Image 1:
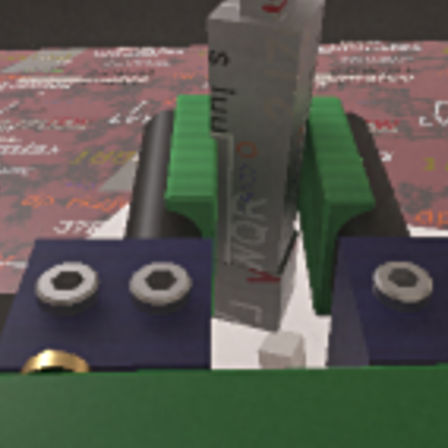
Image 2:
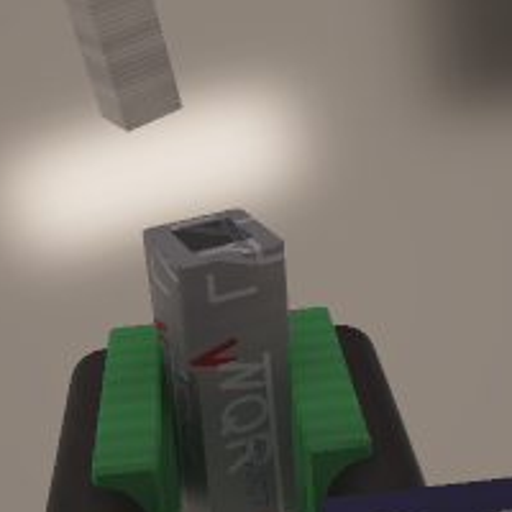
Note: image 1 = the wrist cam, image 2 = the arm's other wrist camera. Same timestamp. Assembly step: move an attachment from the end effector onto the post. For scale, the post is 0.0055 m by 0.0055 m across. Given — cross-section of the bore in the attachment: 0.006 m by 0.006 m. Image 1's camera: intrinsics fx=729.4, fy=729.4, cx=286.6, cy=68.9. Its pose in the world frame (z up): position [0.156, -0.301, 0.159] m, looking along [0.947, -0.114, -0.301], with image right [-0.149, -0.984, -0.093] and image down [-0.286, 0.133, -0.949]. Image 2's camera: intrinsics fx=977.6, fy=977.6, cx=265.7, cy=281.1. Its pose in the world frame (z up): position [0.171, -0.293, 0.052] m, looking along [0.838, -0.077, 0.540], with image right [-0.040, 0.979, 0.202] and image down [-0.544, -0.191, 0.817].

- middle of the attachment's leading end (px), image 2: x=211, y=234
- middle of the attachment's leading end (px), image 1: x=252, y=302
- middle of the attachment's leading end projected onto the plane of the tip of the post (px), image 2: x=180, y=123
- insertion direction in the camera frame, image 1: [0.09, 0.95, 0.30]
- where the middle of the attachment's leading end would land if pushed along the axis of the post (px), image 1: x=260, y=364
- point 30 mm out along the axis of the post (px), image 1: x=260, y=168
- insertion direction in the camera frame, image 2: [-0.20, -0.82, -0.54]
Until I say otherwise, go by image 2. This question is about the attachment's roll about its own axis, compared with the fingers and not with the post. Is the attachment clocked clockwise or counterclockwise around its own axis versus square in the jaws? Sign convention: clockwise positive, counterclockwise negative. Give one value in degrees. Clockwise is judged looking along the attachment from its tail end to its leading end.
19
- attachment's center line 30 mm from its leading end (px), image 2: x=238, y=500
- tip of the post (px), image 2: x=141, y=112
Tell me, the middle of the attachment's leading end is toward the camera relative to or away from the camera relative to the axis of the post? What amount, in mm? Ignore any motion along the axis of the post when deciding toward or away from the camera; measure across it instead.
toward, 5 mm
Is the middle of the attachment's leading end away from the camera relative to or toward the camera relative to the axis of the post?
toward
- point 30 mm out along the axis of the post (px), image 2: x=218, y=370
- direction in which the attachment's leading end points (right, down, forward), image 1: [-0.06, 0.91, 0.41]
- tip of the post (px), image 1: x=280, y=342
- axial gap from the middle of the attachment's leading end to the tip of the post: 11 mm
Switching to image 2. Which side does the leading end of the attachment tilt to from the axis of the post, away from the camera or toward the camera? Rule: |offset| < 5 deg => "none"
away
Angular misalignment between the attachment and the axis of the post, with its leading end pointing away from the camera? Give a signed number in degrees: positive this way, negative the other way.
7
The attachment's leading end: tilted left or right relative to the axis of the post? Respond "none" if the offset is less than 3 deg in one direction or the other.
right
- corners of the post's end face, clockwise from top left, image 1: x=271, y=328, x=303, y=333, x=290, y=356, x=257, y=350
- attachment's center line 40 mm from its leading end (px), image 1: x=266, y=51
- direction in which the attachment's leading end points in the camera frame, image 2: [-0.07, -0.90, -0.42]
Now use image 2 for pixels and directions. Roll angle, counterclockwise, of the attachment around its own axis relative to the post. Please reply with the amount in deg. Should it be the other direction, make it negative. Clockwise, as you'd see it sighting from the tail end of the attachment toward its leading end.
7
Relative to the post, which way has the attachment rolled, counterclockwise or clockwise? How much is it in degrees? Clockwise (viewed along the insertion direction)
counterclockwise, 7 deg
